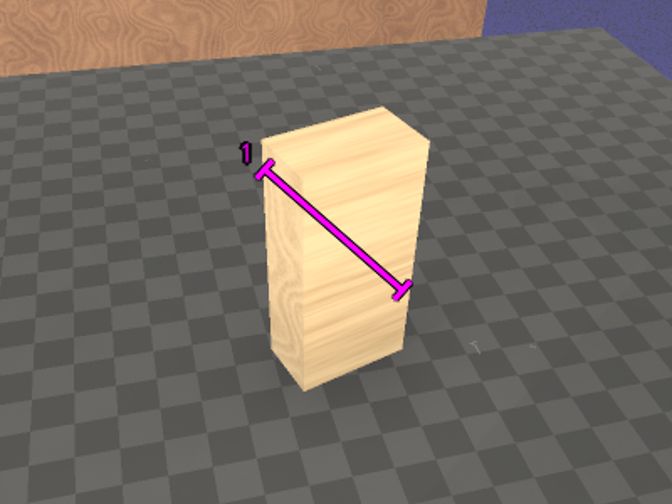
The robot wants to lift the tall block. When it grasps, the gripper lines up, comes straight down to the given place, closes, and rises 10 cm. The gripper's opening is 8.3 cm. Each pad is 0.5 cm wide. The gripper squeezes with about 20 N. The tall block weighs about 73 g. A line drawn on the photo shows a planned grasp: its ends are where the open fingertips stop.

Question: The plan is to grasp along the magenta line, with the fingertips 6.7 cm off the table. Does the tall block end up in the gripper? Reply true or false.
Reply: true
